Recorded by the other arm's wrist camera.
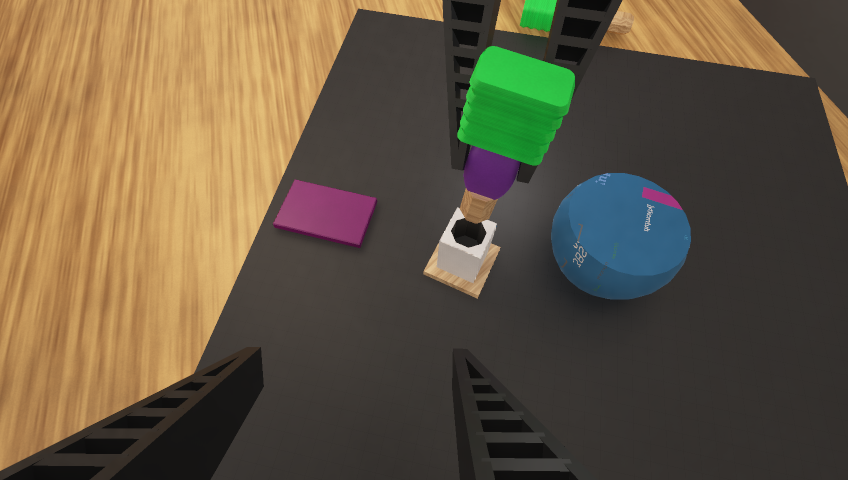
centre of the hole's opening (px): [468, 231]
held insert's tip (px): [474, 212]
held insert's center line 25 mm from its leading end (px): [484, 184]
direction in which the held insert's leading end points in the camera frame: [-0.09, 0.45, 0.89]
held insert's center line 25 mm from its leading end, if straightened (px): [481, 183]
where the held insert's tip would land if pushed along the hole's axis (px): [471, 228]
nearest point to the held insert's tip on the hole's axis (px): [472, 216]
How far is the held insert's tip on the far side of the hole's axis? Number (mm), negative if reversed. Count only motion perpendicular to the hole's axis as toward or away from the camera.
2.7
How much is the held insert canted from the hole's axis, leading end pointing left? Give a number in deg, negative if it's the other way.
4
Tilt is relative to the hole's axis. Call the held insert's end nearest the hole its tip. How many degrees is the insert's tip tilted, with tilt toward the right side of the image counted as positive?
-4°
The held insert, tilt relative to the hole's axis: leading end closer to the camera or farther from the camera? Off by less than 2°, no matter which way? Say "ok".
ok
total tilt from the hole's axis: 4°
